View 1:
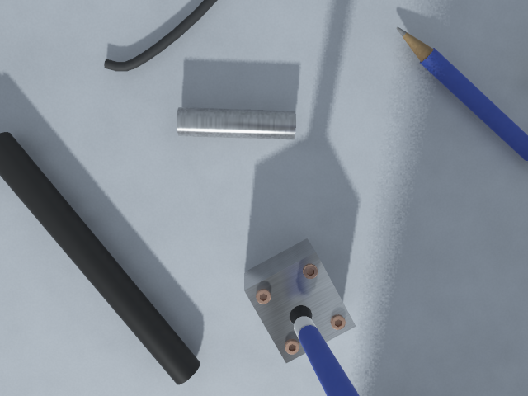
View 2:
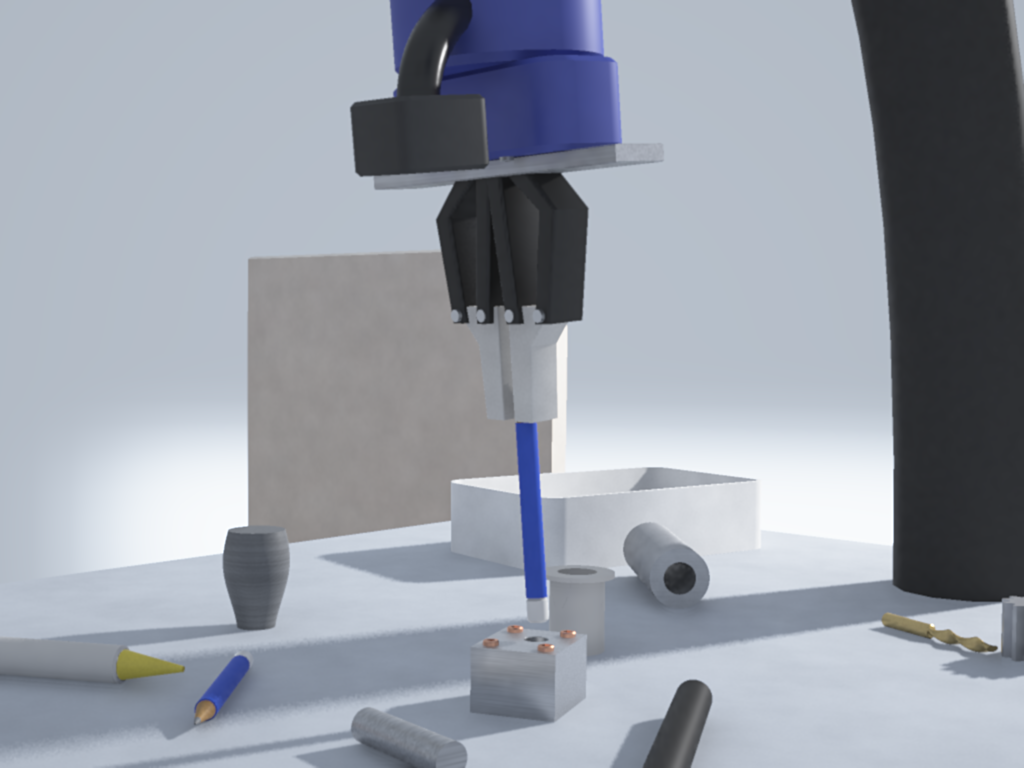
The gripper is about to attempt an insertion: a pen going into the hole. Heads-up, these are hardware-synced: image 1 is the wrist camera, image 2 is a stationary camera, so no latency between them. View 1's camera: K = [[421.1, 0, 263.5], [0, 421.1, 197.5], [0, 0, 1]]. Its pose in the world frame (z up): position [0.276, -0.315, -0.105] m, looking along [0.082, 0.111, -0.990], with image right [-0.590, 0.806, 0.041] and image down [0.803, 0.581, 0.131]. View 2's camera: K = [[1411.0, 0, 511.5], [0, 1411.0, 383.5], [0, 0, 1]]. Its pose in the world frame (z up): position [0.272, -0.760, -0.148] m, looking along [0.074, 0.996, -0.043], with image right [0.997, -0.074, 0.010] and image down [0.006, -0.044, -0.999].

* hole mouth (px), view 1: (301, 316)
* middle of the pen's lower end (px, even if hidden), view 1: (303, 324)
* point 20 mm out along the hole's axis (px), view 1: (308, 339)
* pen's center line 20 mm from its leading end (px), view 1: (317, 350)
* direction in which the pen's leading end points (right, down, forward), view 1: [-0.15, -0.13, 0.98]
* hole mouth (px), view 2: (536, 639)
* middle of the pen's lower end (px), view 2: (538, 622)
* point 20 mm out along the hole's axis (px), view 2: (536, 584)
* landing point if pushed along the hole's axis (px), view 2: (537, 638)
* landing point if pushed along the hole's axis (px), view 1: (300, 318)

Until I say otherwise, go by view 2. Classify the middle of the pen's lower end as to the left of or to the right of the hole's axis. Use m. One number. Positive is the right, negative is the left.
0.0006

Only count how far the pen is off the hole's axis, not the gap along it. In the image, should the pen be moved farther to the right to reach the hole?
No

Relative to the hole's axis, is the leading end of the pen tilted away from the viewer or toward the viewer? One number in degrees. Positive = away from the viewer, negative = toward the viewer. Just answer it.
-5

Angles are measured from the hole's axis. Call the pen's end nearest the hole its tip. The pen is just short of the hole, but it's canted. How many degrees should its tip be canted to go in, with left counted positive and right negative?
+4°
